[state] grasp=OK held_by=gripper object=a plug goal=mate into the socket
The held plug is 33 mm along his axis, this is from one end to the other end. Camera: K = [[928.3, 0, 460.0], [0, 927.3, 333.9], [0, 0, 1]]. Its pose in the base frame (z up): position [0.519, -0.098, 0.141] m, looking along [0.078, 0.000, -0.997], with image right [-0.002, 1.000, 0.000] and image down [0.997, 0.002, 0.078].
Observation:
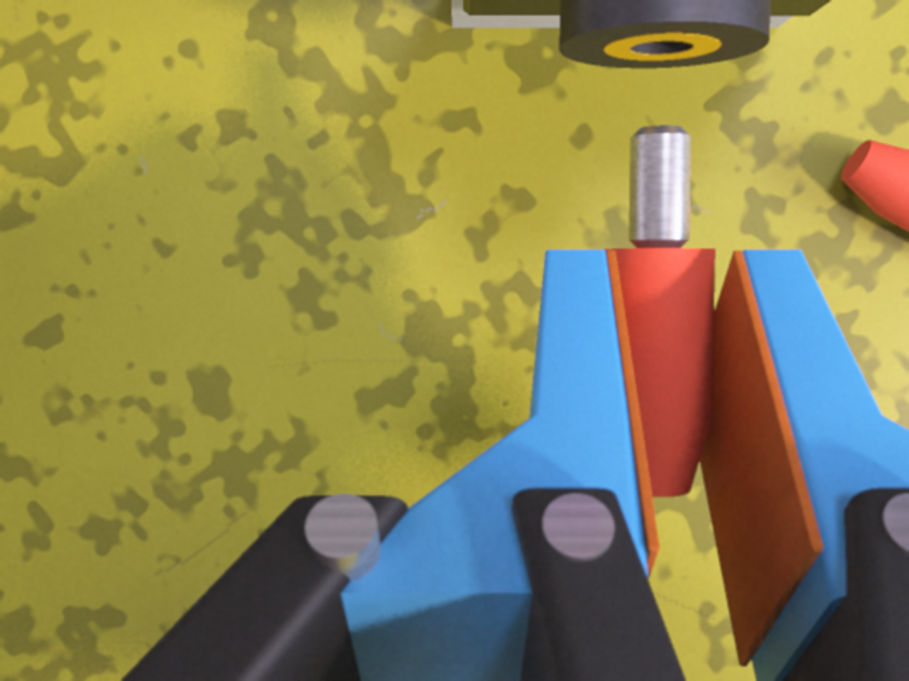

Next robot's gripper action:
It's lined up and straight, so guide it straight in.
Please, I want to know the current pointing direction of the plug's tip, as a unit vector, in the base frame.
[-1.00, 0.00, 0.00]
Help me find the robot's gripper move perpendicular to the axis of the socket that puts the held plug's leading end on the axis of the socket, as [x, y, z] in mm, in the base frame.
[0.0, 0.0, -0.1]
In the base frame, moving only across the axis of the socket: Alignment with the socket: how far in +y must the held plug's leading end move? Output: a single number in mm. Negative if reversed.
0
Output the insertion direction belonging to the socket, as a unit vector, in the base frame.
[-1.00, 0.00, 0.00]
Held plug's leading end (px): [660, 128]
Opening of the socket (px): [661, 47]
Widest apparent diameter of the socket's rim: 64 px
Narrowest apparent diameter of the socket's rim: 14 px
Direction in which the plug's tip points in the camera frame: [0.00, -1.00, -0.08]
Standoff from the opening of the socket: 7 mm
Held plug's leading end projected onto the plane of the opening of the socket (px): [662, 47]
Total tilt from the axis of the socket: 0°
